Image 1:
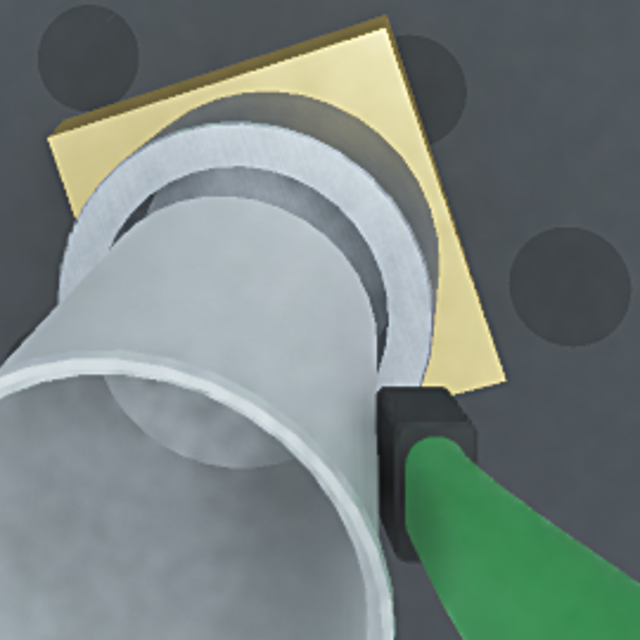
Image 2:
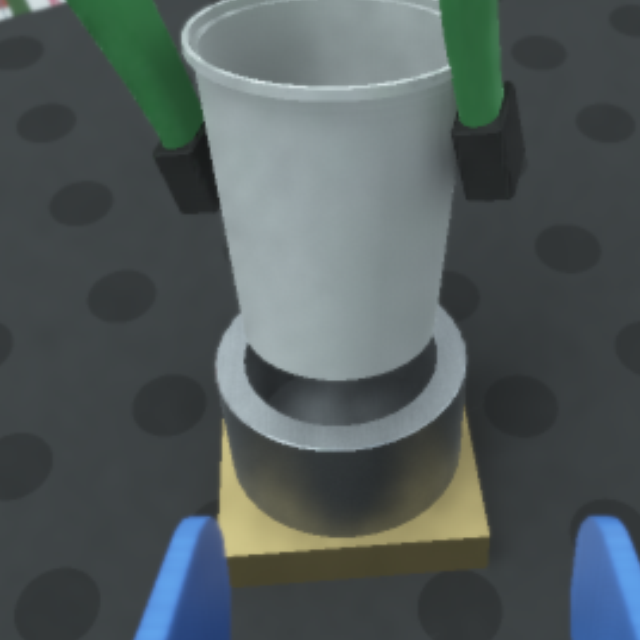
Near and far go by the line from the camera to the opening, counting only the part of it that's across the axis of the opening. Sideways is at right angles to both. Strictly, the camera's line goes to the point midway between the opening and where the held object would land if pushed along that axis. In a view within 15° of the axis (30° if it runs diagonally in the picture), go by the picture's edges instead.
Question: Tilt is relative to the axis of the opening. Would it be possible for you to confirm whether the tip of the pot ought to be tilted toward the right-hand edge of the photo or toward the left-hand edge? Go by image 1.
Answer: It ought to be tilted toward the right-hand edge.
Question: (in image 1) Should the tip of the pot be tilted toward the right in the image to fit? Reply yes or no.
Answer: yes
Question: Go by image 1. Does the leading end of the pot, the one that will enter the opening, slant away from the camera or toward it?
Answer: toward
